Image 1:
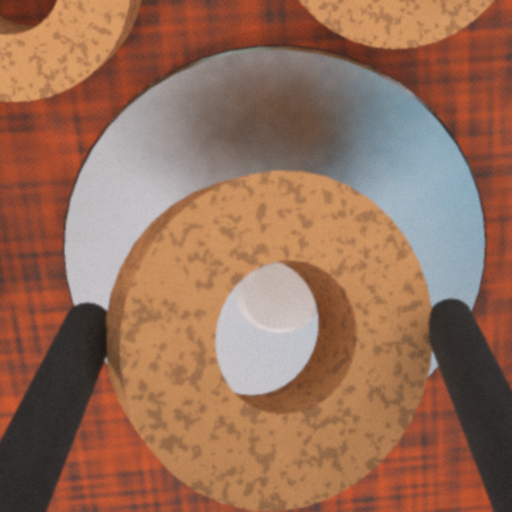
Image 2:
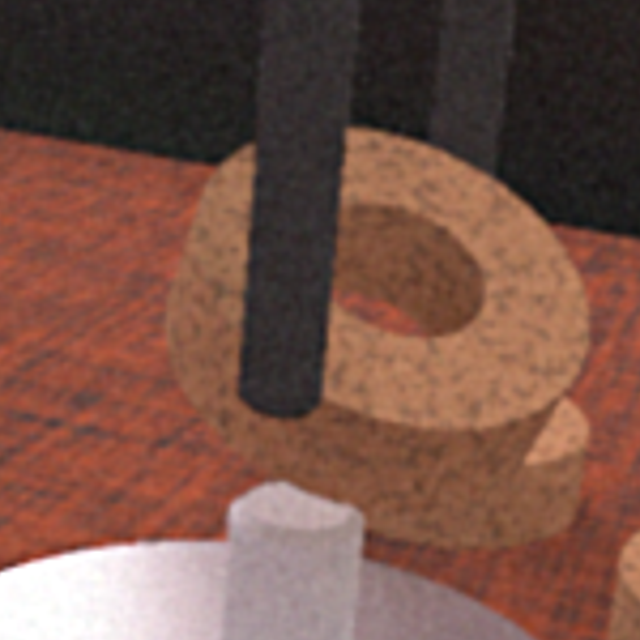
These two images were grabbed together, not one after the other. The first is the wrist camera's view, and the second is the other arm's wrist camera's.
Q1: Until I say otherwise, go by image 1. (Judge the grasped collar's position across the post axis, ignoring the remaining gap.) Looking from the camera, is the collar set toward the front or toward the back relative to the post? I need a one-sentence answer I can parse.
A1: It is set toward the front.
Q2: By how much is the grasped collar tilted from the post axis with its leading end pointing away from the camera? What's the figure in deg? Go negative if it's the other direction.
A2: 22
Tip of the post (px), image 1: [280, 296]
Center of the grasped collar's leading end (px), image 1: [256, 325]
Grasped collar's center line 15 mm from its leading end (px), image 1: [281, 334]
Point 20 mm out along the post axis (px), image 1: [281, 340]
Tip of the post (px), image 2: [298, 505]
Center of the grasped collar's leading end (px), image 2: [358, 355]
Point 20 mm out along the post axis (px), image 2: [309, 382]
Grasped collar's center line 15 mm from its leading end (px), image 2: [389, 286]
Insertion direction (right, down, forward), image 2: [-0.11, 0.93, 0.35]
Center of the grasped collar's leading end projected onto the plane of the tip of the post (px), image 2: [344, 501]
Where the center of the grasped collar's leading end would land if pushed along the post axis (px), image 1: [258, 274]
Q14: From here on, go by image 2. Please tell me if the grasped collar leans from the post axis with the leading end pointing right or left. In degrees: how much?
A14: Left, 13°
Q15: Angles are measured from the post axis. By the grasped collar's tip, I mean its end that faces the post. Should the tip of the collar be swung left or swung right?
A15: It should be swung right.
